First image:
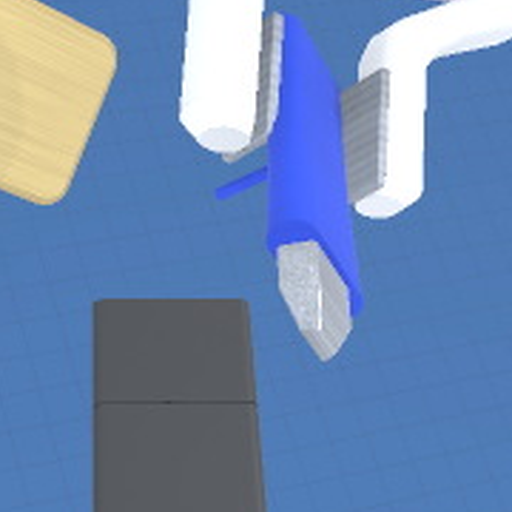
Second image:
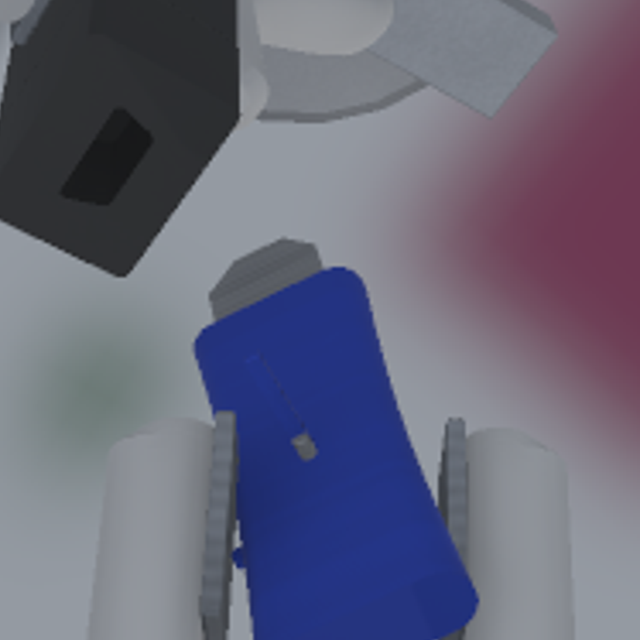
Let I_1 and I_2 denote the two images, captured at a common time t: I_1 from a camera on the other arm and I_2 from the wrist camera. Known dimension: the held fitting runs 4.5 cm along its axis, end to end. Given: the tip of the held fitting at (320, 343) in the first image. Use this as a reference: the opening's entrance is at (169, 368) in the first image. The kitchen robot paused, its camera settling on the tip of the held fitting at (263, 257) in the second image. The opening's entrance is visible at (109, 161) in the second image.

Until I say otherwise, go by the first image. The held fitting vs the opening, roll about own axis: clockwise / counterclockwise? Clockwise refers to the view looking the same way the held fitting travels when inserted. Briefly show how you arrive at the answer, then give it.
Across its tip, its midline runs from (311, 346) to (329, 339)
Matched to the opening, that would run from (310, 342) to (330, 343)
So it's rolled about 32° clockwise
Answer: Clockwise
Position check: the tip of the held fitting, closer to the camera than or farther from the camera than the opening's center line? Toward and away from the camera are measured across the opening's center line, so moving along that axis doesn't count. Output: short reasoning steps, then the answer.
The first image: tip at (320, 343), opening at (169, 368)
The second image: tip at (263, 257), opening at (109, 161)
Let g be the gap along the axis, d the offset away from the first image's camera, and s the offset to the right in the first image
s ≈ 13.7 mm
In the first image it looks 1.8 mm out along the axis: 0.79 g - 0.61 d + 0.04 s = 1.8
In the second image it looks 12.6 mm across the axis (right is positive): 0.52 d + 0.86 s = 12.6
Solving: g = 2.8 mm, d = 1.6 mm
Answer: Farther
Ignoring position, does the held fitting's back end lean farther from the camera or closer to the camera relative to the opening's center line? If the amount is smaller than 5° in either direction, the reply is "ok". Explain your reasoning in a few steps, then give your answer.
Tip at (320, 343)
30 mm back along its center line: (306, 144)
If it were straight, that would be at (293, 114)
The difference has a component of 29.0 px farther from the camera
At about 7.31 px/mm, that's 29.0 / 7.31 = 4.0 mm
Its back end leans asin(4.0 / 30) = 8° that way, so its tip points closer to the camera
Answer: Farther
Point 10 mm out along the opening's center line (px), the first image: (165, 282)
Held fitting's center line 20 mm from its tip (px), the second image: (302, 400)
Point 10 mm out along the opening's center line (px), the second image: (103, 234)
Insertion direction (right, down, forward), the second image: [-0.11, -0.63, 0.76]
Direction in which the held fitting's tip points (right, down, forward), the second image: [-0.23, -0.57, 0.79]
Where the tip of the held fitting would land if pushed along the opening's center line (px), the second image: (262, 237)
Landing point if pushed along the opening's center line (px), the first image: (323, 368)
